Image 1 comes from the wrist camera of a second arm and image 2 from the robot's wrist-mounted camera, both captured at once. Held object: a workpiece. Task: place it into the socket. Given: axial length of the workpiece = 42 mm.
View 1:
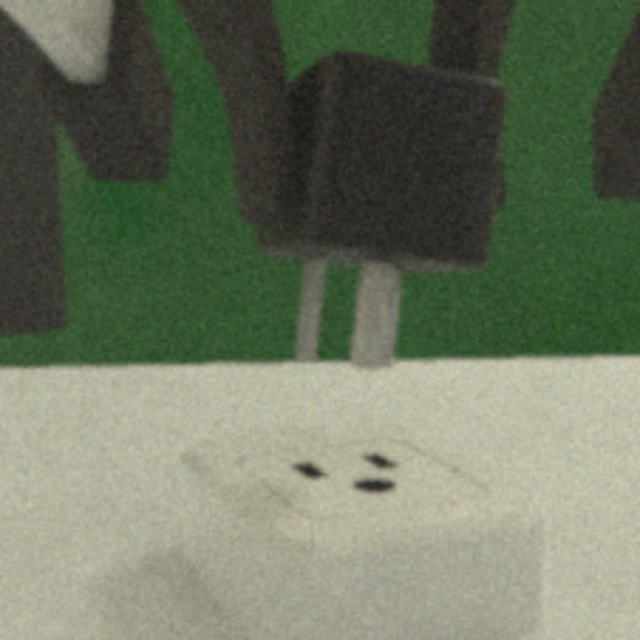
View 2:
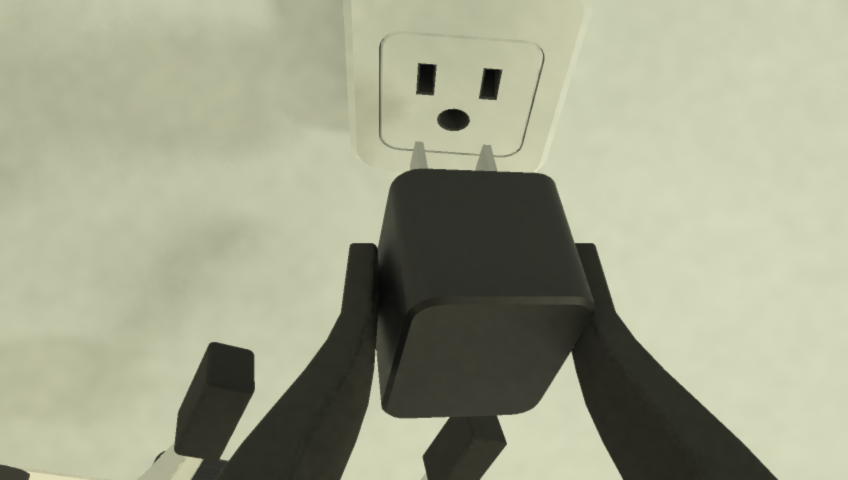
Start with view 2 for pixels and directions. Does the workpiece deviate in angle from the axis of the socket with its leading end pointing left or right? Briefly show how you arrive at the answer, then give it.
Leading end at (444, 173)
30 mm back along its center line: (469, 303)
If it were straight, that would be at (438, 314)
The difference has a component of 30.8 px right
At about 6.0 px/mm, that's 30.8 / 6.0 = 5.1 mm
Its rear end leans asin(5.1 / 30) = 10° that way, so its leading end points left
So: Left
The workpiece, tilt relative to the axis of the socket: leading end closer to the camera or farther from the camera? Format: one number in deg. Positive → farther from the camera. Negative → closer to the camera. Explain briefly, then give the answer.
If it were straight, the workpiece would be seen about 52° from end-on
It's seen about 46° from end-on
Its rear end leans 52 - 46 = 6° closer to the camera, so its leading end points farther from the camera
So: 6
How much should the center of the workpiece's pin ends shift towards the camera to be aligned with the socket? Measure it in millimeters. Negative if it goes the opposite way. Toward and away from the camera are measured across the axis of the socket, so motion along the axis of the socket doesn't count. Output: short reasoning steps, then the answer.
View 2: leading end at (444, 173), socket at (455, 100)
View 1: leading end at (353, 365), socket at (358, 474)
Let g be the gap along the axis, d the offset away from view 2's camera, and s the offset to the right in view 2
s ≈ -1.7 mm
In view 2 it looks 13.8 mm out along the axis: 0.72 g + 0.7 d + 0.01 s = 13.8
In view 1 it looks 16.7 mm out along the axis: 0.95 g - 0.27 d + 0.15 s = 16.7
Solving: g = 18.2 mm, d = 1.1 mm
So: 1.1
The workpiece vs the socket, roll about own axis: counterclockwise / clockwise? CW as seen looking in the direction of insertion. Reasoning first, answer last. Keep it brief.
Across its leading end, its midline runs from (407, 172) to (480, 175)
Matched to the socket, that would run from (407, 175) to (480, 171)
So it's rolled about 7° clockwise
So: Clockwise
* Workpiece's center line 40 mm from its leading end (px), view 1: (382, 102)
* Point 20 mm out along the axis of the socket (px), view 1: (359, 351)
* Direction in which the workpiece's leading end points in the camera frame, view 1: [-0.11, 0.99, 0.06]
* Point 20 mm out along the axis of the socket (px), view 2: (453, 178)
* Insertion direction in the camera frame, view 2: [0.05, -0.84, 0.54]
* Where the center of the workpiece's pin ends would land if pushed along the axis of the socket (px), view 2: (447, 104)
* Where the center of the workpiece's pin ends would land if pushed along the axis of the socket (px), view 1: (352, 478)
